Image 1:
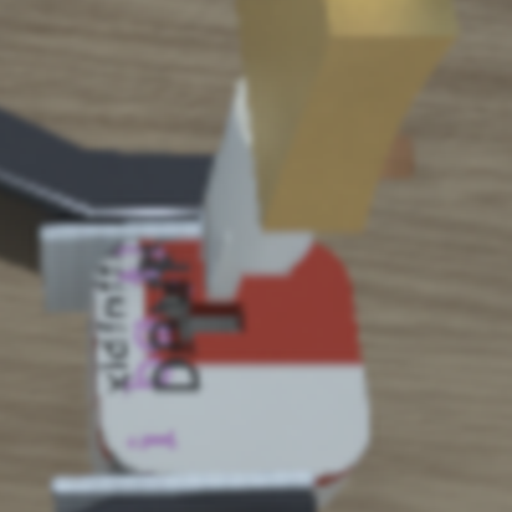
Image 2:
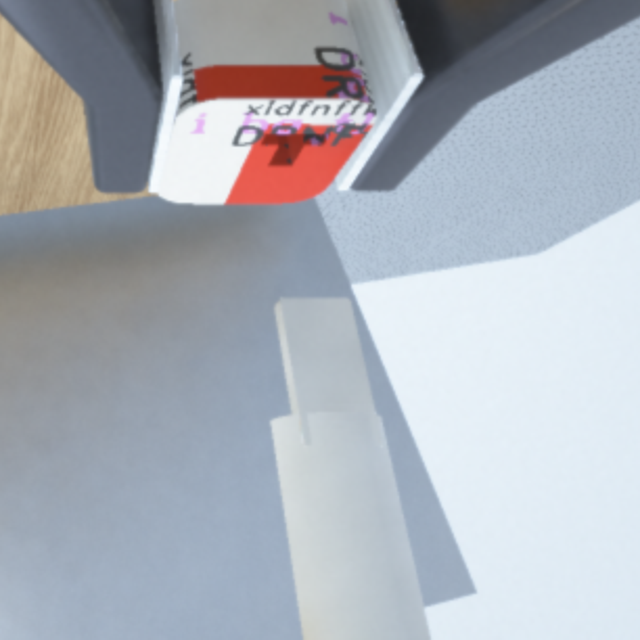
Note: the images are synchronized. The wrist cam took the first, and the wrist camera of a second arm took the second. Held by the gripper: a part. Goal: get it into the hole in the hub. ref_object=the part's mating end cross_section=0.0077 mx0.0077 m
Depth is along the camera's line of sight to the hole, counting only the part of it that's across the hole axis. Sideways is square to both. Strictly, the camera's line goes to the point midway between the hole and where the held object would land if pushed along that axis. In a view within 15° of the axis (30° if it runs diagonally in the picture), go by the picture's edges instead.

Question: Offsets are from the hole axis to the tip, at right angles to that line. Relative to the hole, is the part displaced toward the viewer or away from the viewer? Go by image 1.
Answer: Toward the viewer

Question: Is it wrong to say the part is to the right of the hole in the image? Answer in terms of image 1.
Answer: No
